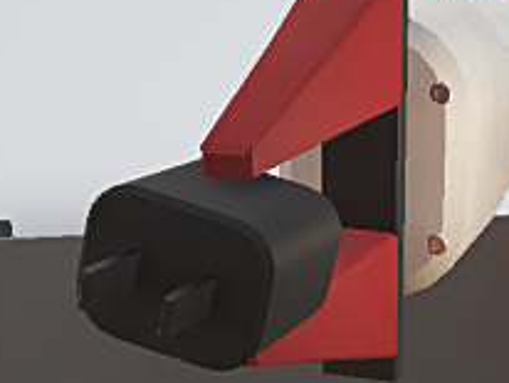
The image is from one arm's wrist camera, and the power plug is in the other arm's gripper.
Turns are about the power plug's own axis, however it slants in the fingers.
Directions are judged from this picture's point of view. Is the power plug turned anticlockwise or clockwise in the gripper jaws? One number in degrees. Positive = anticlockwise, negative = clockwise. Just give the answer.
-12
